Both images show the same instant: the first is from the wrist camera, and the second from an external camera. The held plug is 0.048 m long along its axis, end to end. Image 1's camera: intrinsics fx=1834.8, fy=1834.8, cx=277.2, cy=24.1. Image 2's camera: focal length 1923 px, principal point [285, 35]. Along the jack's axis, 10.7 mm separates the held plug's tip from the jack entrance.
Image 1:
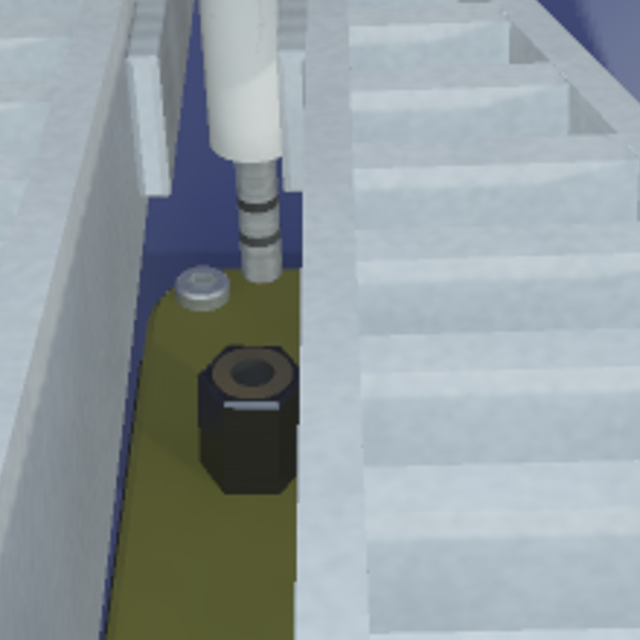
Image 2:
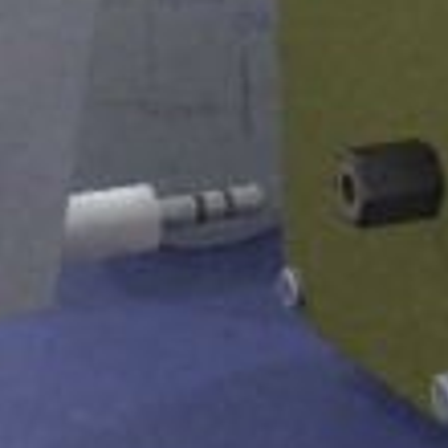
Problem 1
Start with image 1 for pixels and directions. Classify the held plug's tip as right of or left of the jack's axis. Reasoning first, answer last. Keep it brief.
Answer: Tip at [262, 275], jack at [252, 372]
Gap along the axis ≈ 10.7 mm
Pushed straight in, it lands at [263, 373]
Its miss has a component of 10.7 px right
Scale that way ≈ 11.16 px/mm
Offset = 10.7 / 11.16 = 1.0 mm
So: Right

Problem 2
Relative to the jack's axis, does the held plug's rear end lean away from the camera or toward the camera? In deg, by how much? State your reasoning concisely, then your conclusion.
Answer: If it were straight, the held plug would be seen about 54° from end-on
It's seen about 54° from end-on
Its rear end leans 54 - 54 = 0°
So: 0°

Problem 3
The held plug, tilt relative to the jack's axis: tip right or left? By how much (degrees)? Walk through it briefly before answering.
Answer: Tip at [262, 275]
20 mm back along its center line: [249, 76]
If it were straight, that would be at [261, 75]
The difference has a component of 11.6 px left
At about 12.25 px/mm, that's 11.6 / 12.25 = 0.9 mm
Its rear end leans asin(0.9 / 20) = 3° that way, so its tip points right
So: 3° right
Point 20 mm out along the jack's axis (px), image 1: [250, 185]
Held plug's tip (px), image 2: [261, 199]
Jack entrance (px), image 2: [348, 189]
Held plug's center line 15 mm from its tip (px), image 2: [140, 218]
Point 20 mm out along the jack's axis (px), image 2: [189, 213]
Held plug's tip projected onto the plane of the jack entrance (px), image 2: [345, 187]
